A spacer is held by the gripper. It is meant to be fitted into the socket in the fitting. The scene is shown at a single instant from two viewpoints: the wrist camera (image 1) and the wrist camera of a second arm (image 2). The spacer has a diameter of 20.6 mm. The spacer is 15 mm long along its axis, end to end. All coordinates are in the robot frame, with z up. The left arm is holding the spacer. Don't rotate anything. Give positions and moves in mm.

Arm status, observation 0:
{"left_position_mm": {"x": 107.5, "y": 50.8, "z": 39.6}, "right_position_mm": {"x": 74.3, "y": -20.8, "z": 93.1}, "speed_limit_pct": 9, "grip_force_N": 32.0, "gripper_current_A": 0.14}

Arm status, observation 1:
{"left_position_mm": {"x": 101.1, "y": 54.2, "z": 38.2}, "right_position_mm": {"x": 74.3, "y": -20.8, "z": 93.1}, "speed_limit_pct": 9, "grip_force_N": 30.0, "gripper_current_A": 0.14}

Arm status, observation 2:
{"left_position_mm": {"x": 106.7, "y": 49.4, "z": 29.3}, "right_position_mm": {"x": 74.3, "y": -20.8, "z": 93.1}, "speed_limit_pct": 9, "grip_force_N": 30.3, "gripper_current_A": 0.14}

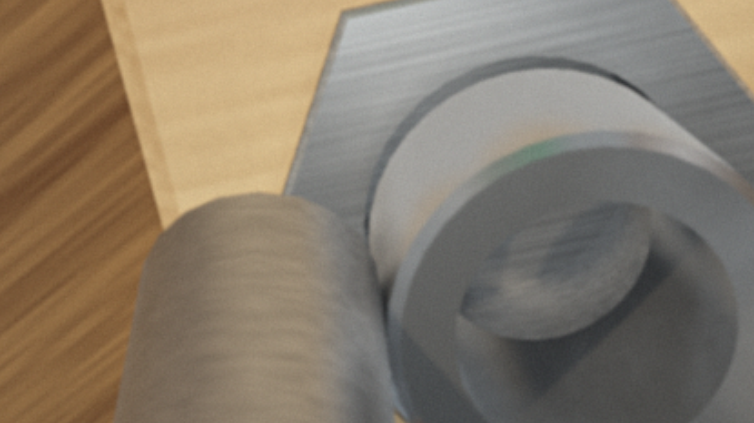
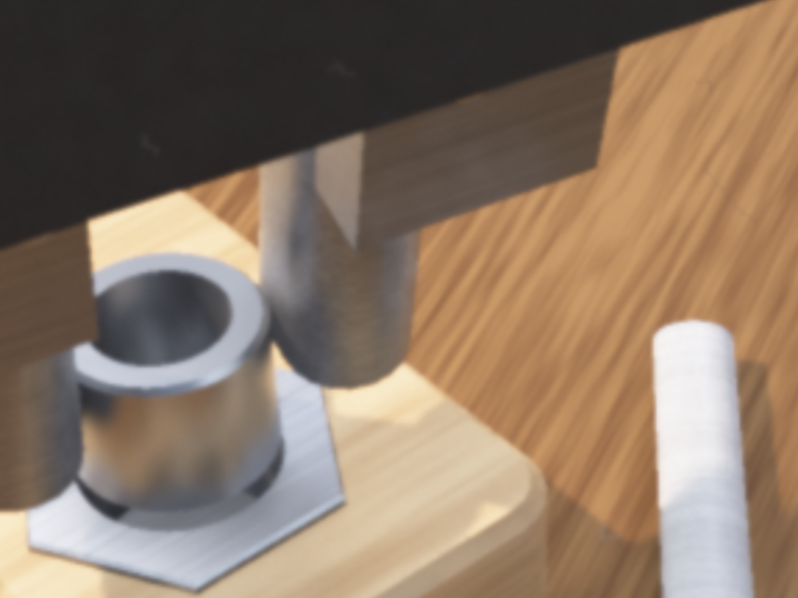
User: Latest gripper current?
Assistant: 0.14 A
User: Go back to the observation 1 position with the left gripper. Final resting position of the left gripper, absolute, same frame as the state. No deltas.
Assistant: {"x": 101.1, "y": 54.2, "z": 38.2}
